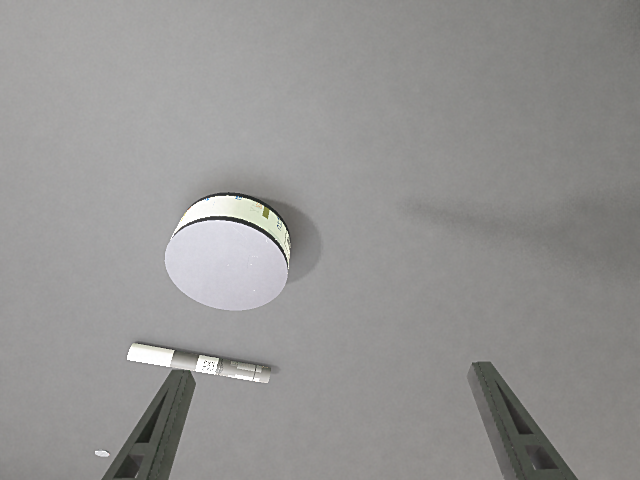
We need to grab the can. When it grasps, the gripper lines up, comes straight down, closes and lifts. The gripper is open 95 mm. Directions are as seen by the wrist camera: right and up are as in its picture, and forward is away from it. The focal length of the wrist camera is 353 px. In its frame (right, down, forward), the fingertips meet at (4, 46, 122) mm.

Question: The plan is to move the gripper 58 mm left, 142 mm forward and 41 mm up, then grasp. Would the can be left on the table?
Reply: Yes
